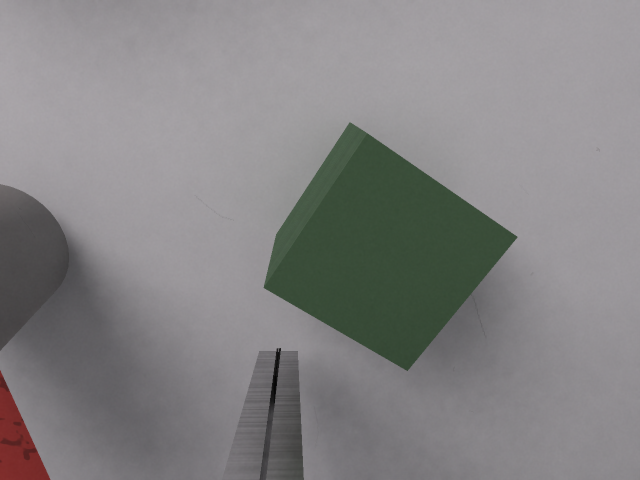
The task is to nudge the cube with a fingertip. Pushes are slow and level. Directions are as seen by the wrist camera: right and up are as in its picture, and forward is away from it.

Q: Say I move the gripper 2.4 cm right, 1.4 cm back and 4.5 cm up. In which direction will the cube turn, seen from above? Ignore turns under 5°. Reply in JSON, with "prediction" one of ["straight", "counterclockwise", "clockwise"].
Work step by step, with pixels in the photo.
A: The push goes from (279, 363) to (355, 226).
In the photo, it goes mostly up.
The center of mass is at (376, 235). Projected to the push's height, it's at (374, 231).
The push's line passes left of the center of mass.
Pushing up, left of the center of mass, turns it clockwise.
Answer: {"prediction": "clockwise"}

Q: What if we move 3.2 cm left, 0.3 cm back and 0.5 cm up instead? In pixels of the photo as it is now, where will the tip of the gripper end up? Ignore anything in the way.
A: (182, 349)

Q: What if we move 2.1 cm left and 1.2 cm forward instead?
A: (224, 354)

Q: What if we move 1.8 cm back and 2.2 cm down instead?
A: (273, 455)

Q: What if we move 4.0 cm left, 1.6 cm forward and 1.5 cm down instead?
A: (175, 392)
